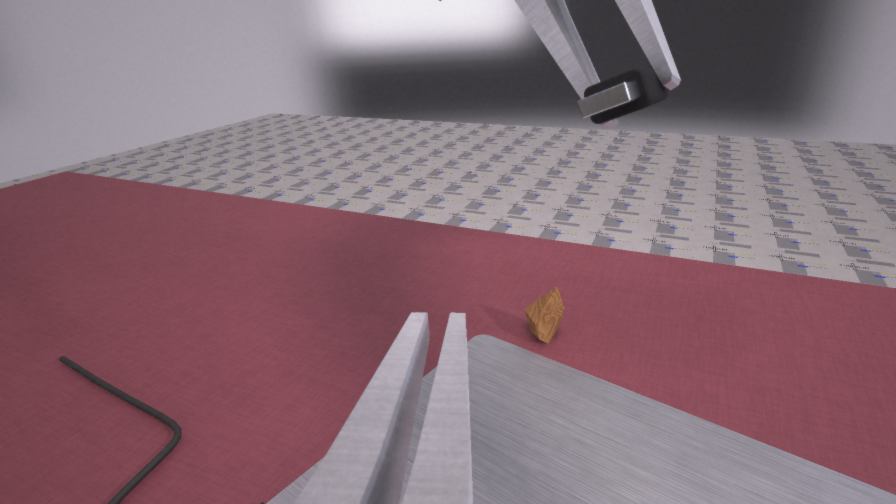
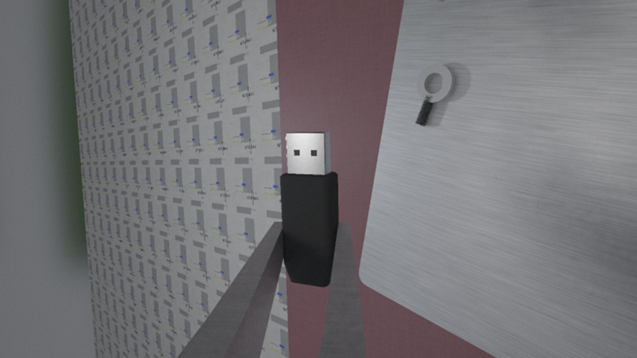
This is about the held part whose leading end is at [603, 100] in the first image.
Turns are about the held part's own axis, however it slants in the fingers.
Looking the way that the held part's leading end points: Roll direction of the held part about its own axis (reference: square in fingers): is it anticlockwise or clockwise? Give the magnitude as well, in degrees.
anticlockwise, 14°
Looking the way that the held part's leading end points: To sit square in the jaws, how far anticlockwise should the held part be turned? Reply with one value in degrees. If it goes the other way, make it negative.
-14
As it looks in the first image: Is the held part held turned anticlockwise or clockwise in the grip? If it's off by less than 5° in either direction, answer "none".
clockwise
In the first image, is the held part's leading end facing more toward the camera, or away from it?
toward
